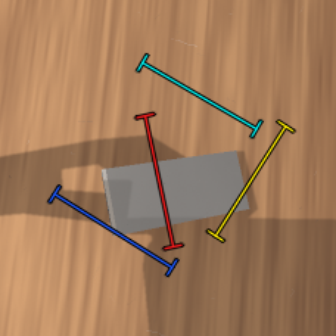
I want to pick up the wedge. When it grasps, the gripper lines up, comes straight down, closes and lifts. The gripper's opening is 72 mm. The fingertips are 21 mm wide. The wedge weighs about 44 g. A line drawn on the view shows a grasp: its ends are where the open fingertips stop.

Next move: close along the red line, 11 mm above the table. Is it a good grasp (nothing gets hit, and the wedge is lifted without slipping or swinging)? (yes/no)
yes
